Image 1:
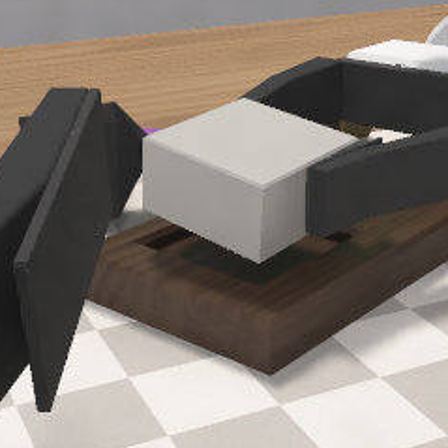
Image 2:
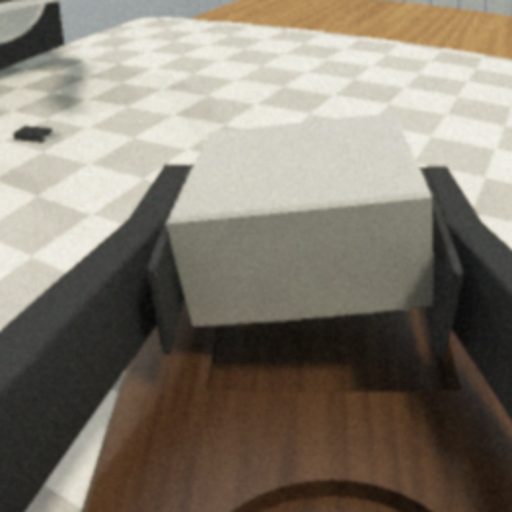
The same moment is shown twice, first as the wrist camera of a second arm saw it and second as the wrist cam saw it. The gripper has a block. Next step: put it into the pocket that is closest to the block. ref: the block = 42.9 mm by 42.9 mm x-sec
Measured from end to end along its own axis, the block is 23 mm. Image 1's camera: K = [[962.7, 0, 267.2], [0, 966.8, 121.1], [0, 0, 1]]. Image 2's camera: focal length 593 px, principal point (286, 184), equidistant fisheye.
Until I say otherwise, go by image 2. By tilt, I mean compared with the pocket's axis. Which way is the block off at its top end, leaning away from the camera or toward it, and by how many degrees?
Away from the camera, 4°
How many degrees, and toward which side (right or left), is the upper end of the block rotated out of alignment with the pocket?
7° to the left
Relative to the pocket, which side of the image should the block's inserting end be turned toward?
Left
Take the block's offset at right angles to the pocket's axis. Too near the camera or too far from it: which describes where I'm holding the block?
Too far from it.
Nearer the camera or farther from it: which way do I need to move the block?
Nearer the camera.
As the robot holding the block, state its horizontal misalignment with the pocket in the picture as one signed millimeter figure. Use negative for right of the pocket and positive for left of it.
+3.5 mm
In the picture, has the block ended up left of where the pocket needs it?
Yes
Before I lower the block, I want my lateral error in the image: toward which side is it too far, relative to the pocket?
The left.
